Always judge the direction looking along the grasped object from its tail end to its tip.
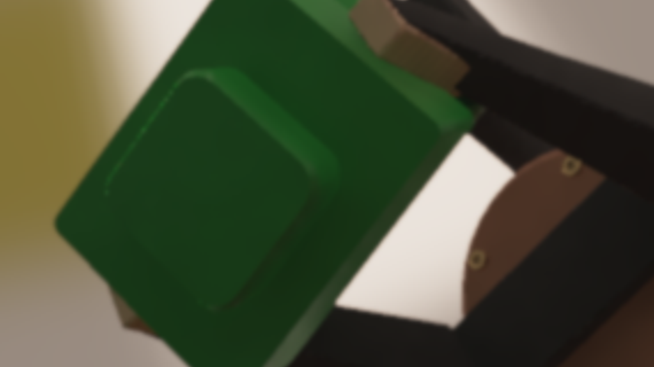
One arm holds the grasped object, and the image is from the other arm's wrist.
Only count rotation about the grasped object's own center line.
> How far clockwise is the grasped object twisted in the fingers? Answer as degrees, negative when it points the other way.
+6

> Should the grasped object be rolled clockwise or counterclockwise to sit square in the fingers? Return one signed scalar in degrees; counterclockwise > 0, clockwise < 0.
+6
